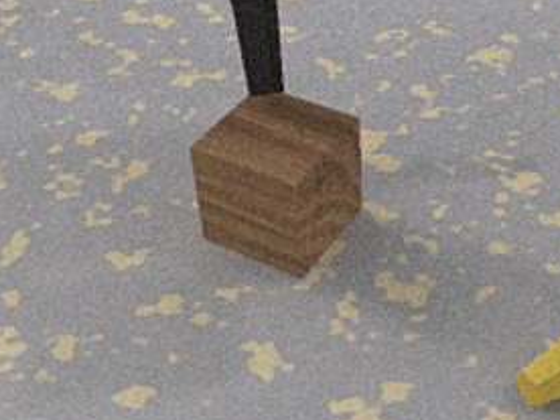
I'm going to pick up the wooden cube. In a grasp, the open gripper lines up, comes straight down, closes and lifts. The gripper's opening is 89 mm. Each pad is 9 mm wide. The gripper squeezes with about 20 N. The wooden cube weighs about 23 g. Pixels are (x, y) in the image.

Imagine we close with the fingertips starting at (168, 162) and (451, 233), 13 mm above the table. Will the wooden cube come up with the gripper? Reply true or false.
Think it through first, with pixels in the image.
Way in: clear.
The fingers overlap it by 21 mm from their tips.
Width at the pads: 35 mm
Once gripped, the pads press on it about 5° from head-on.
Weight: about 23 g
Center of mass: (280, 179), 1 mm horizontally from the middle of where it's gripped
The pads can hold that.
Answer: true
